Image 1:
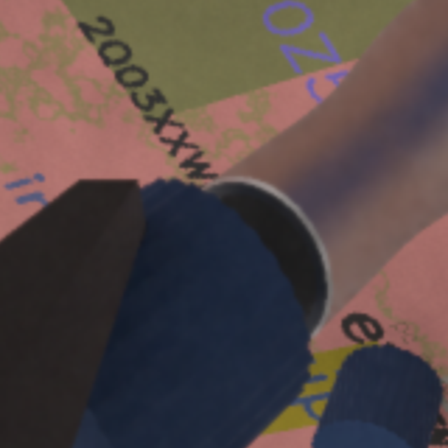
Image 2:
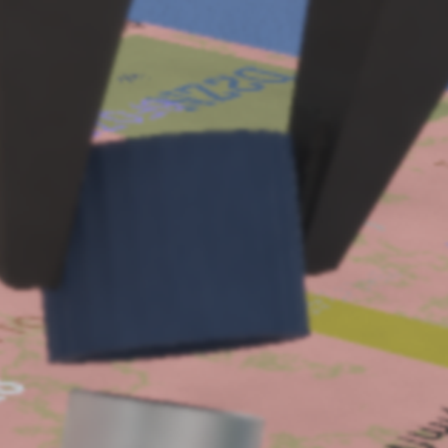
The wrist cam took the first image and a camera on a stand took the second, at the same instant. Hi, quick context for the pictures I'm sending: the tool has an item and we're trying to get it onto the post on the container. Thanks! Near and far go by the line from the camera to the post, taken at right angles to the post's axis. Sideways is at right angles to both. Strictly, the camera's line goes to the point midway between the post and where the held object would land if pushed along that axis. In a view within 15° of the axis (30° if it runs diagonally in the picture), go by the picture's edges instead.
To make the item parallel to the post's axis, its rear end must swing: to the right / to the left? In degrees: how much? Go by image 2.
Right, 14°
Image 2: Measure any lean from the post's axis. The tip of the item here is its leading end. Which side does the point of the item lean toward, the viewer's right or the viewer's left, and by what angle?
The viewer's right, 14°
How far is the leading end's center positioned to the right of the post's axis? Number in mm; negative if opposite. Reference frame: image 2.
+0.3
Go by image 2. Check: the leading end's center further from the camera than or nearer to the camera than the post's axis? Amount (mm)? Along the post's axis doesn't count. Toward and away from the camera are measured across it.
Further, 0.2 mm
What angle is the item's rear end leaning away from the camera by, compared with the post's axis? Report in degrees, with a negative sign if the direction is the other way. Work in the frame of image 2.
+2
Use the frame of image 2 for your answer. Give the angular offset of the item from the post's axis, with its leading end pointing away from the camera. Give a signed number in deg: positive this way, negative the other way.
-2
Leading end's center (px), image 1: [218, 290]
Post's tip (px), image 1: [252, 265]
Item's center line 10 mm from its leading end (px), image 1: [123, 371]
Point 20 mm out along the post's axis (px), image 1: [85, 406]
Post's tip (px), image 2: [167, 402]
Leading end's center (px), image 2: [179, 349]
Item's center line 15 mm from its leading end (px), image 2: [161, 177]
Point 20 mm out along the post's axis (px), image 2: [202, 173]
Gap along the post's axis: 4.7 mm
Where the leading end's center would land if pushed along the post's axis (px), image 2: [171, 403]
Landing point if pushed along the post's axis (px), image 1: [252, 262]
